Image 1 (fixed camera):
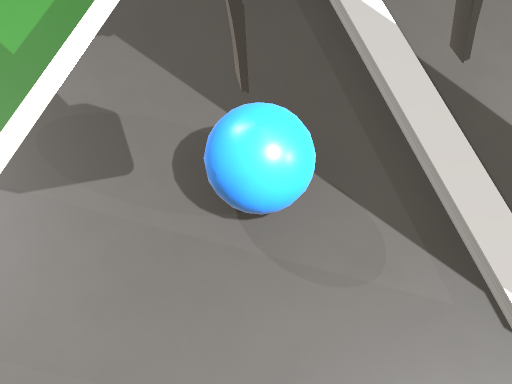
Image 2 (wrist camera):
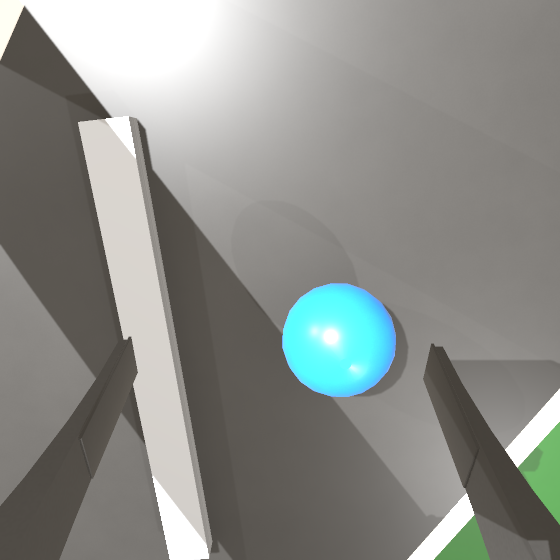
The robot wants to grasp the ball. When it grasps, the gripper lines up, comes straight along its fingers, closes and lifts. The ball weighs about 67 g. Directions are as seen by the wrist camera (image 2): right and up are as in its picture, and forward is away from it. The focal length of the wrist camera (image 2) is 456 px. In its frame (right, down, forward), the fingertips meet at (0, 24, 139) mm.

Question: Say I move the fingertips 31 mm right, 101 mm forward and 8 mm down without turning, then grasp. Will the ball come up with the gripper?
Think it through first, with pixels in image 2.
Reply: Open fingertips: (255, 337) and (424, 341)
Their height above the table: 34 mm
Way in: clear.
The fingers overlap it by 26 mm from their tips.
Width at the pads: 58 mm
Once gripped, the pads press on it about 10° from head-on.
Weight: about 67 g
Center of mass: (338, 339)
The pads can hold that.
Answer: Yes.

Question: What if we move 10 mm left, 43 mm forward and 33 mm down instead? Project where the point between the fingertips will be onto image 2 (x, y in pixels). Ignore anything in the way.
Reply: (254, 423)

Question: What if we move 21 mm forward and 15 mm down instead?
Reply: (280, 390)

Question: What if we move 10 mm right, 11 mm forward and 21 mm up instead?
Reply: (312, 287)

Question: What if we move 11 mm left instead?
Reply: (244, 358)

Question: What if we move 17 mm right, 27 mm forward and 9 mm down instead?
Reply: (328, 369)

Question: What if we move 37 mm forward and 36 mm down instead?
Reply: (280, 434)

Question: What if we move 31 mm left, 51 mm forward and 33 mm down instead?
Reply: (205, 417)

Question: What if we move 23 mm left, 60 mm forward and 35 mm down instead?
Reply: (228, 414)
